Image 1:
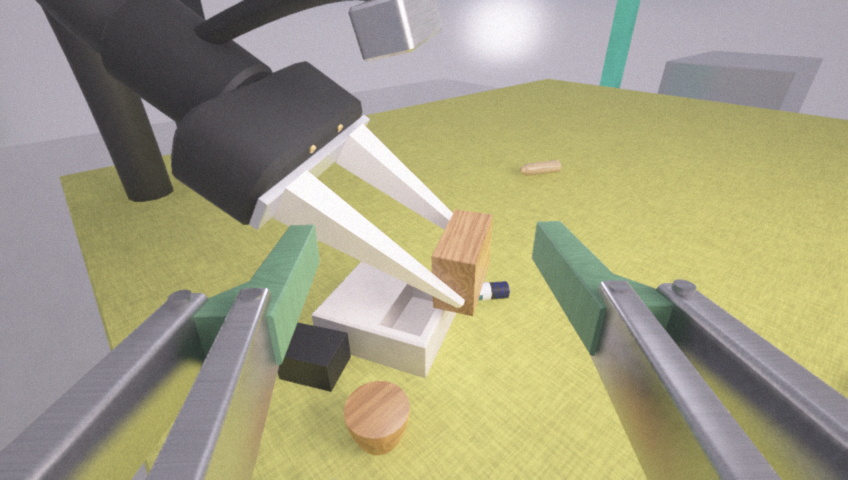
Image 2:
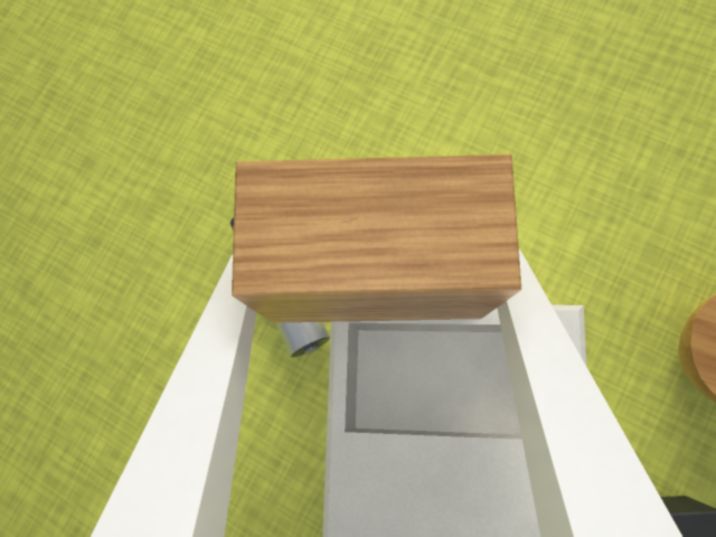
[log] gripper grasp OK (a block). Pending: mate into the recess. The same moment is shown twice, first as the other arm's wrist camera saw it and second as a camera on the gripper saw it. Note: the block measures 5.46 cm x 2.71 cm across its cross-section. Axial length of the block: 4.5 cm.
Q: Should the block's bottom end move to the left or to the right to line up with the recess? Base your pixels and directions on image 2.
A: right
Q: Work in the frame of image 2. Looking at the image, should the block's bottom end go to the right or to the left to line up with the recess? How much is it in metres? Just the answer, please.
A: 0.0194 m right
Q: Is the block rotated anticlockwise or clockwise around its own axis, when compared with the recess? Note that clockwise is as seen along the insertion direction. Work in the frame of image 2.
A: anticlockwise
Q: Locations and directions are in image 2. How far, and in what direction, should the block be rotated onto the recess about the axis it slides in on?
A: 3 degrees clockwise
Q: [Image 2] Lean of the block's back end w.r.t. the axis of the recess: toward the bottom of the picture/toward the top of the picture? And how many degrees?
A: 0°
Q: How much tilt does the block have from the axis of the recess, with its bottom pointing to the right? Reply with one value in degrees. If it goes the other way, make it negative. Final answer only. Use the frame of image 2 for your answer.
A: -6
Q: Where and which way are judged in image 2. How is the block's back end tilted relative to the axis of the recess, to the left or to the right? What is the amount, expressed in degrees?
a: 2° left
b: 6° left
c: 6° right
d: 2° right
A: c
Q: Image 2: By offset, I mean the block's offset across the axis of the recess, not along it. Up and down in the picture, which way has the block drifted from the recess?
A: Up
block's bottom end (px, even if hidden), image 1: (462, 284)
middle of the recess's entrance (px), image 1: (415, 303)
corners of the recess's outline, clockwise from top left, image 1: (412, 276), (448, 285), (420, 336), (378, 324)
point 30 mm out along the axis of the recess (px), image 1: (415, 268)
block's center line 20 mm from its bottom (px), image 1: (463, 263)
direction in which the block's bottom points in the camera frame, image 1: [0.04, 0.81, 0.59]
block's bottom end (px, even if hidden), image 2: (375, 270)
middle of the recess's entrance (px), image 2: (451, 379)
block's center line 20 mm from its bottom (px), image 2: (374, 253)
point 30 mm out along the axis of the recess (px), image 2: (453, 375)
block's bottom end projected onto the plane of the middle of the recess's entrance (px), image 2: (379, 277)
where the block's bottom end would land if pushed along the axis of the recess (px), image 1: (462, 295)
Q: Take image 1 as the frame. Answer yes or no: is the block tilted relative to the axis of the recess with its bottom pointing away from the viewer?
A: yes
